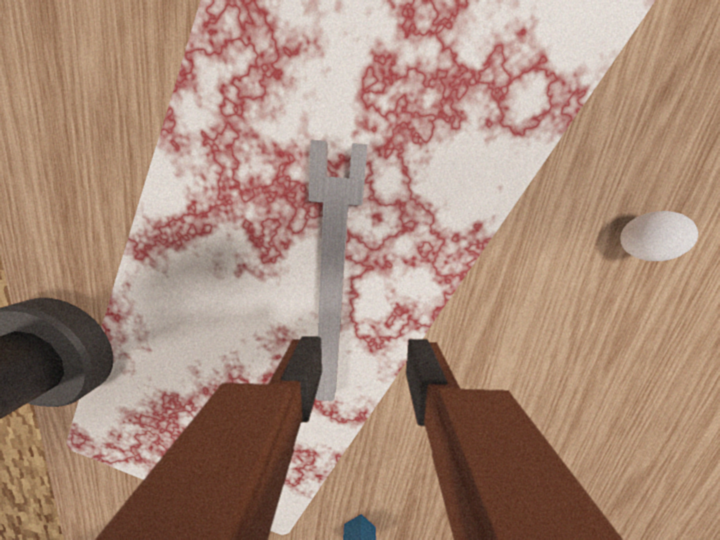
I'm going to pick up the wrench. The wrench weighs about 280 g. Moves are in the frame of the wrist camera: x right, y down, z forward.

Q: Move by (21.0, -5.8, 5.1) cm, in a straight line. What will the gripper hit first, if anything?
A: The ball

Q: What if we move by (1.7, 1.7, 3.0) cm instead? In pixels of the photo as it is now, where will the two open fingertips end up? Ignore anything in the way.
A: (362, 366) and (427, 368)

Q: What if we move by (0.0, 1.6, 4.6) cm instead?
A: (333, 355) and (392, 356)

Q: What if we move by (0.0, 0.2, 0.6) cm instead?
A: (324, 354) and (403, 356)

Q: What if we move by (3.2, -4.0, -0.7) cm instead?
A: (399, 262) and (489, 263)
